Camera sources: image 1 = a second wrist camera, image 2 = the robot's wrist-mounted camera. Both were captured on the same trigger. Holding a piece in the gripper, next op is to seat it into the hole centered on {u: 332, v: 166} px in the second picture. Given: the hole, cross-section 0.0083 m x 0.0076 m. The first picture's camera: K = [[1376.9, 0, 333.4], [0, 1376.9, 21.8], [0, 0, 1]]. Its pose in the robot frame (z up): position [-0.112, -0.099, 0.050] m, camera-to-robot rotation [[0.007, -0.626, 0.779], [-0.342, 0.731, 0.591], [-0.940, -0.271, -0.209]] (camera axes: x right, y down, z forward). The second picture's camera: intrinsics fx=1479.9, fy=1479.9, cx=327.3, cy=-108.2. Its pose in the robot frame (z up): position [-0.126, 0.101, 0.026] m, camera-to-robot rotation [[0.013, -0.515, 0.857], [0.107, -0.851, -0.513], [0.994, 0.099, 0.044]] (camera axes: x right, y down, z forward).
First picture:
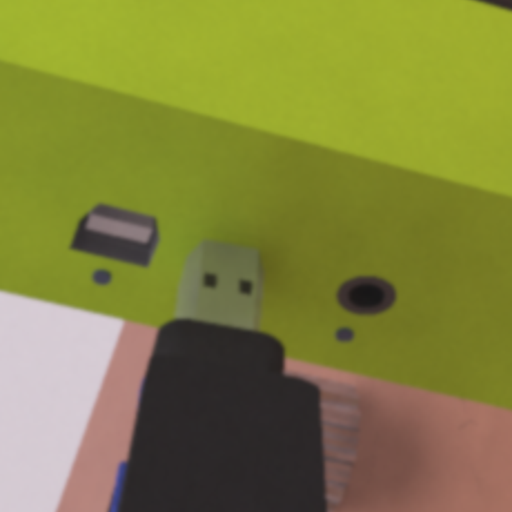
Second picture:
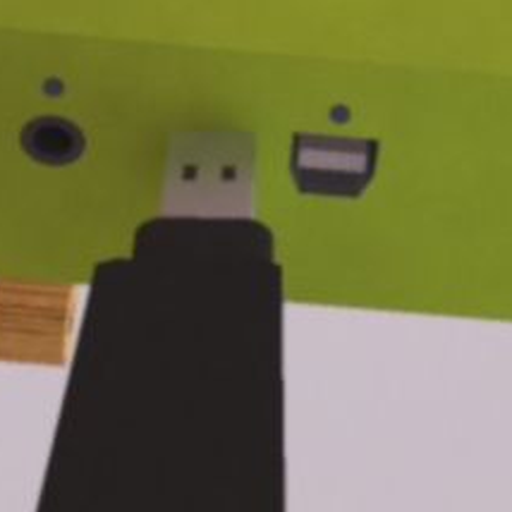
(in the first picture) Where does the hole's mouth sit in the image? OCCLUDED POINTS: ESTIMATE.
[118, 234]

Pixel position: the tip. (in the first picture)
[224, 267]

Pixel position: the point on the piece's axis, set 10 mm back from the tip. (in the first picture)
[217, 342]

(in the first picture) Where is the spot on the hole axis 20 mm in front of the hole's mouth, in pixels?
[89, 402]

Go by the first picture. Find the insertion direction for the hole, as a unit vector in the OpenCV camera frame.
[0.01, -0.63, 0.78]

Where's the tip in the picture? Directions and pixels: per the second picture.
[214, 156]

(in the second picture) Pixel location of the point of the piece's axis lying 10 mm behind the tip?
[207, 237]

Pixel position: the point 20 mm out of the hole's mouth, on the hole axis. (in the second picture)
[329, 326]

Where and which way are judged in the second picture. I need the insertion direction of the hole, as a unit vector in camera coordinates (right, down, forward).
[0.01, -0.52, 0.86]

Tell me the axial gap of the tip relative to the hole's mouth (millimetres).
1

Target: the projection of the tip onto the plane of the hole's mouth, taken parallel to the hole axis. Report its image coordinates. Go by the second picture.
[214, 152]

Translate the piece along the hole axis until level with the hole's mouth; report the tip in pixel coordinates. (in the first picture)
[224, 263]

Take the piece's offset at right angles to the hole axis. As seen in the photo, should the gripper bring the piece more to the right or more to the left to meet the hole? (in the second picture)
It should bring it more to the right.

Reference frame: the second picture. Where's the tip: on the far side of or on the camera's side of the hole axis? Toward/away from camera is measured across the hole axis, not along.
Camera's side

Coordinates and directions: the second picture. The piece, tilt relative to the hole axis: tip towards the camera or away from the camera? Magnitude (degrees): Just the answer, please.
4° towards

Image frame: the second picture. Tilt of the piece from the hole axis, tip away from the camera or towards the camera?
Towards

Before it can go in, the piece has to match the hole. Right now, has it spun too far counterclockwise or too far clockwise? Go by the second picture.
counterclockwise

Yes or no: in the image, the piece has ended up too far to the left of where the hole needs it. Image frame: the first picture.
No

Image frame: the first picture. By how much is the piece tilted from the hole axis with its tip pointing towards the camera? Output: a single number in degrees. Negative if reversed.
-4
